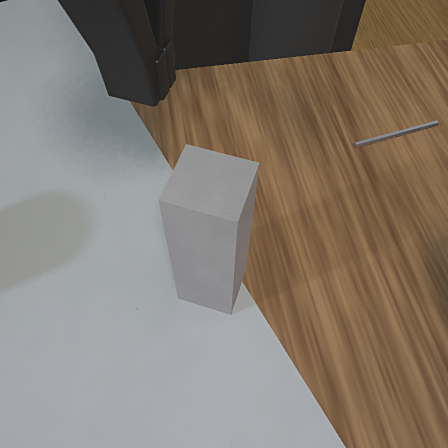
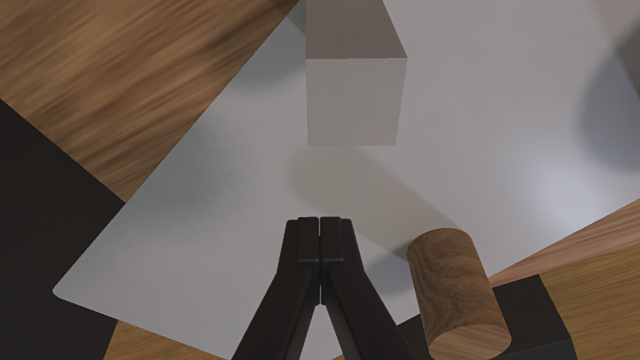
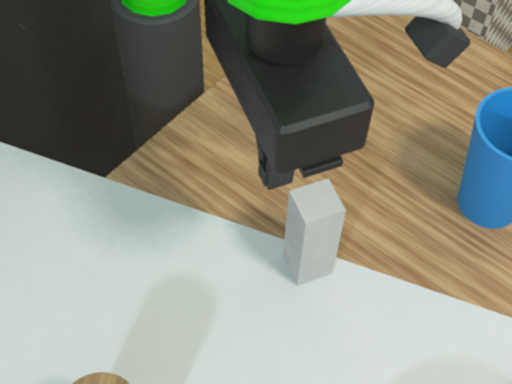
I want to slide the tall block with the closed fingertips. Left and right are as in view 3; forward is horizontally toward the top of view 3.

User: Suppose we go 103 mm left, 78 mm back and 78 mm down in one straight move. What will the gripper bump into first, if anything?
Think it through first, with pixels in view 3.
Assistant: Path of the gripper's tip: (275, 175) to (126, 328)
Height above the table: 125 mm to 46 mm
Nothing is in the way.
Answer: Nothing
